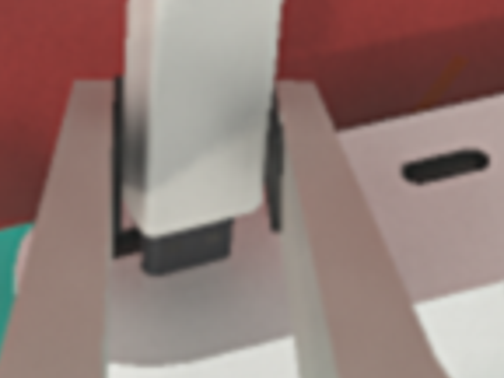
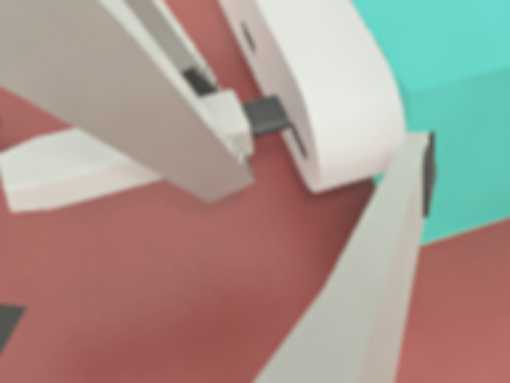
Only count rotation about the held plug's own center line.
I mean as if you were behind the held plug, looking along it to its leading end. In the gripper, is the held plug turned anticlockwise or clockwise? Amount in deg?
22° anticlockwise
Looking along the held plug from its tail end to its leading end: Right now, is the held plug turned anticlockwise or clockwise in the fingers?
Anticlockwise
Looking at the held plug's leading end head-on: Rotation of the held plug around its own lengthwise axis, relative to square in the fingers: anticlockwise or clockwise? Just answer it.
Clockwise
